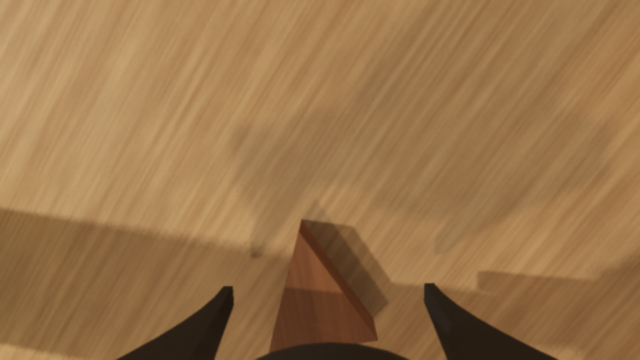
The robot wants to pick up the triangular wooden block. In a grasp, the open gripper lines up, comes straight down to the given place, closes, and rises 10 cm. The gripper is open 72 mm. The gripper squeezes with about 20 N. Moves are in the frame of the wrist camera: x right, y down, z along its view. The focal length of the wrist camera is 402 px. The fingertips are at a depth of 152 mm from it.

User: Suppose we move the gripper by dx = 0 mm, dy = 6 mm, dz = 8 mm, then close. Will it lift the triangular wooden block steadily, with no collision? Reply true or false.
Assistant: true

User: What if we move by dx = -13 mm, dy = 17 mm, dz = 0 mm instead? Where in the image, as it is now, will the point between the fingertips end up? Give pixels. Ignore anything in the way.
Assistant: (295, 337)
